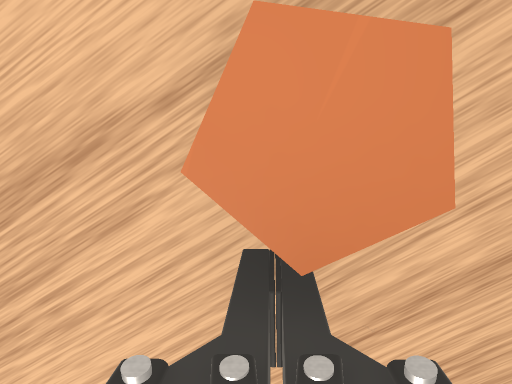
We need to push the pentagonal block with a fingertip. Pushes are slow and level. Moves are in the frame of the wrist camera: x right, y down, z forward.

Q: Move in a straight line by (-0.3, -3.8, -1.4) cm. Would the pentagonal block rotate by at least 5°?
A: Yes

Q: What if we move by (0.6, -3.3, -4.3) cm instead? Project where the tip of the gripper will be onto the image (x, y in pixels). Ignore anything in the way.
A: (326, 127)

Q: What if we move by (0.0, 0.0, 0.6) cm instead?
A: (274, 279)
